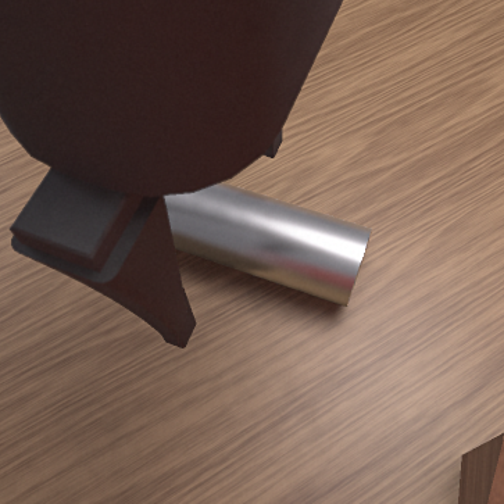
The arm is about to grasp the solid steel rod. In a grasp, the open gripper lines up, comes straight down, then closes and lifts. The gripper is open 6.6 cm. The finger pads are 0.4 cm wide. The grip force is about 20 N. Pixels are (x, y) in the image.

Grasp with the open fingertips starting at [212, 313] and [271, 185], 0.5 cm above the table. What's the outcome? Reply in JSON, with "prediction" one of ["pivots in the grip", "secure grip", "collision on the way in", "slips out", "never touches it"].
{"prediction": "secure grip"}
